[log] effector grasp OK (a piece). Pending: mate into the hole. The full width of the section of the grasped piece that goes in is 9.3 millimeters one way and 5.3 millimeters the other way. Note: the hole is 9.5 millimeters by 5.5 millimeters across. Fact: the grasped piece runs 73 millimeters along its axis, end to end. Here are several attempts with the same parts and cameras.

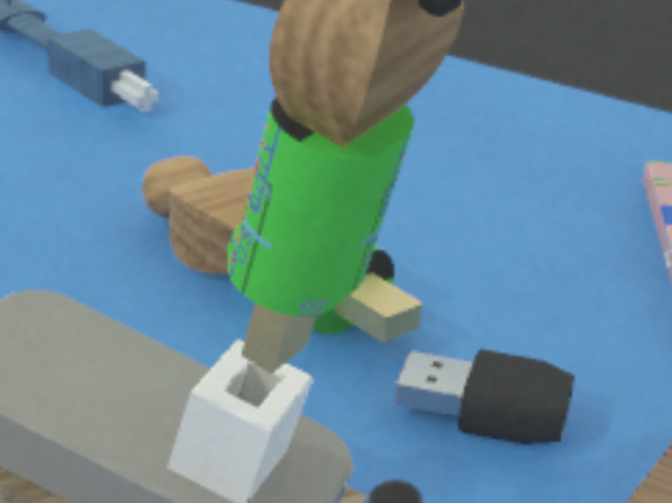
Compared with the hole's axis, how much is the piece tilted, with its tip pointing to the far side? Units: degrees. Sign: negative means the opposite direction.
+2
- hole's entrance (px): (254, 382)

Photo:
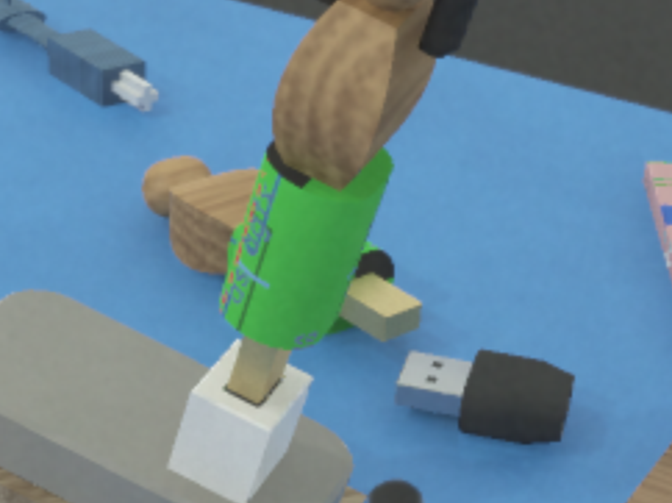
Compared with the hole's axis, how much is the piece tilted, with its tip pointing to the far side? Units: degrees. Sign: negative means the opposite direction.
0
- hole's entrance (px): (254, 382)
